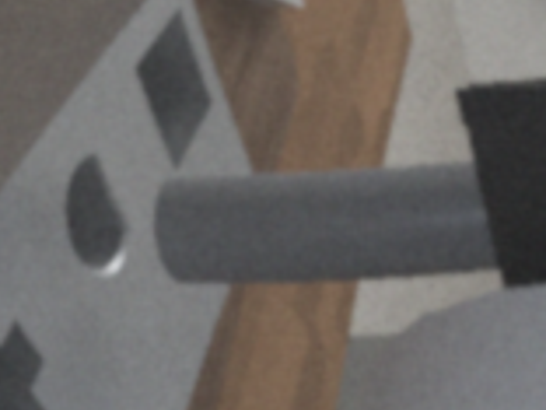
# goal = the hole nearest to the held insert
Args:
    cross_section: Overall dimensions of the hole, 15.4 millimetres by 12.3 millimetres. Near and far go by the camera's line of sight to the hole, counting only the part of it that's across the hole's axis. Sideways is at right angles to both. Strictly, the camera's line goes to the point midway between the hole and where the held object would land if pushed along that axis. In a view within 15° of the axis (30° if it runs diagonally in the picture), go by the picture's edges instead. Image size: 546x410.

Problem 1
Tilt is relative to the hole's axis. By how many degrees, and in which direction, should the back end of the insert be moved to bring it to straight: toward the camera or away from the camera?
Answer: 5.2°, toward the camera
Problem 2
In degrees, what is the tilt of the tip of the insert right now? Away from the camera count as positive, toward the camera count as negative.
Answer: -5.2°
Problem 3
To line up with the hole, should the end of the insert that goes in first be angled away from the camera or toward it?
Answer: away
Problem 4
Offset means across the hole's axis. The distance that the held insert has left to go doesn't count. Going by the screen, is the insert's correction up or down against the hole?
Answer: The correction is up on the screen.
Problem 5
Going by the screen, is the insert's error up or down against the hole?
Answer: The error is down on the screen.
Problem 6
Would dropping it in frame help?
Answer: No
